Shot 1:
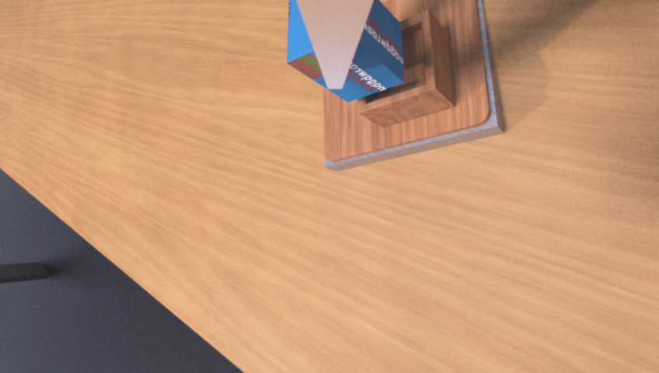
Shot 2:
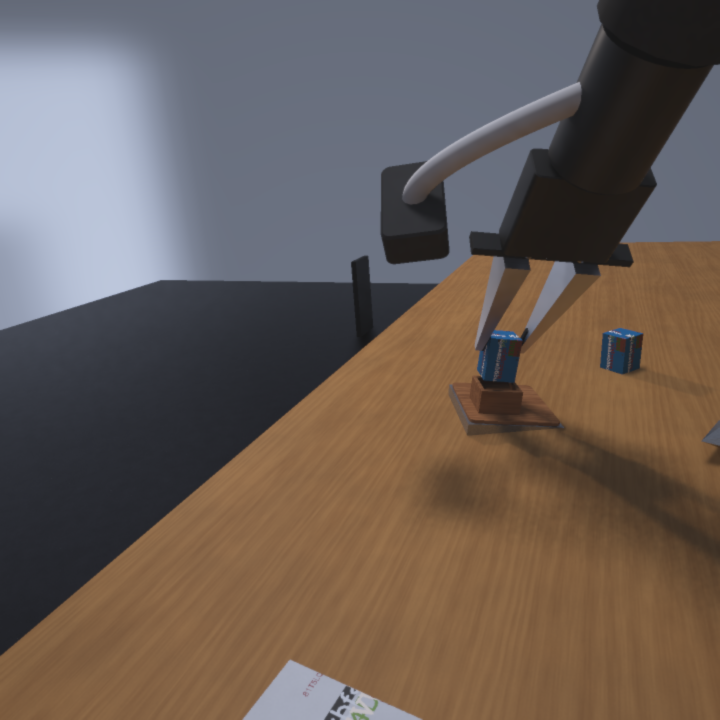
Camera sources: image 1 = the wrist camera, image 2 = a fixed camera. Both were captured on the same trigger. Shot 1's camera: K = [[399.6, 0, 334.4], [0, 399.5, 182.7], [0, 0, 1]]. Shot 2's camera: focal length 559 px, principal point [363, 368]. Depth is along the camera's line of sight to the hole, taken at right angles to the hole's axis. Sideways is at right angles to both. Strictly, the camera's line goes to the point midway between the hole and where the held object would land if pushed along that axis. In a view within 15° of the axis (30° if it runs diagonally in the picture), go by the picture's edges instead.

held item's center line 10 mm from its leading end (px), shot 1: [360, 52]
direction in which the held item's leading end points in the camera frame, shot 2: [-0.08, 0.94, 0.33]
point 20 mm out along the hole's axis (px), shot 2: [500, 360]
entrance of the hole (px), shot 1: [391, 62]
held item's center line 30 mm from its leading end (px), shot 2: [501, 341]
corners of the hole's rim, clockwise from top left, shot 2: [477, 376], [508, 378], [517, 390], [485, 389]
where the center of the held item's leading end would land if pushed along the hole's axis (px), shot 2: [494, 380]
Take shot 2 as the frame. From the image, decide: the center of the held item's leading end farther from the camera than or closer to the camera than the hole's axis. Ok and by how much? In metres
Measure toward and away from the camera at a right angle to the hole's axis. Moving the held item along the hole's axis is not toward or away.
farther, 0.005 m
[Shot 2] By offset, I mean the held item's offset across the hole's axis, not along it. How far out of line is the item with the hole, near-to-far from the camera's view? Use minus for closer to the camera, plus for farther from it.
+5 mm
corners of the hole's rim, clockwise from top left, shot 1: [362, 45], [420, 20], [425, 82], [364, 102]
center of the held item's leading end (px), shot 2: [495, 376]
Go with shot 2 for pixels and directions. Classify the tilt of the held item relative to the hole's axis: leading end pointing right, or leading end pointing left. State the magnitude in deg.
left, 1°
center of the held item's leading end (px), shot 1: [374, 64]
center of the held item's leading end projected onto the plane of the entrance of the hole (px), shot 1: [379, 68]
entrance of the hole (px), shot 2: [497, 383]
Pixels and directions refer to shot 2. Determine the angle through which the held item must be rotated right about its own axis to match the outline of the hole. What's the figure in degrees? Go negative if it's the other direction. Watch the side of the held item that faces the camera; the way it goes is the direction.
0
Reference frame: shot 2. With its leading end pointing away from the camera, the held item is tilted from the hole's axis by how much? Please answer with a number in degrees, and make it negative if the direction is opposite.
-1
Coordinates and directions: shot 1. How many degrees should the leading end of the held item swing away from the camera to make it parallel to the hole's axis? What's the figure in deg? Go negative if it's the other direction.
2
